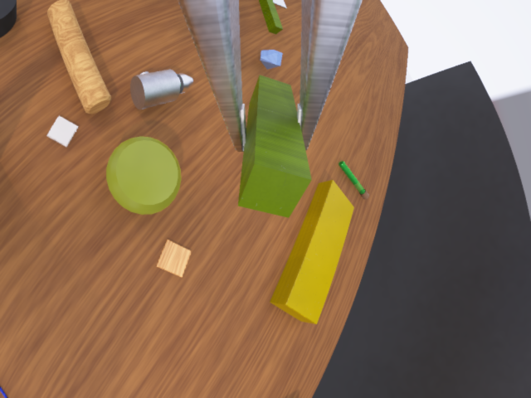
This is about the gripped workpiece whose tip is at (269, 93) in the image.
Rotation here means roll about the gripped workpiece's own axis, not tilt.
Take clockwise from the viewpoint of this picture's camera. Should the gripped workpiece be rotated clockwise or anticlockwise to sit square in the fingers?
Anticlockwise
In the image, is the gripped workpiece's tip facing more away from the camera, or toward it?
Away
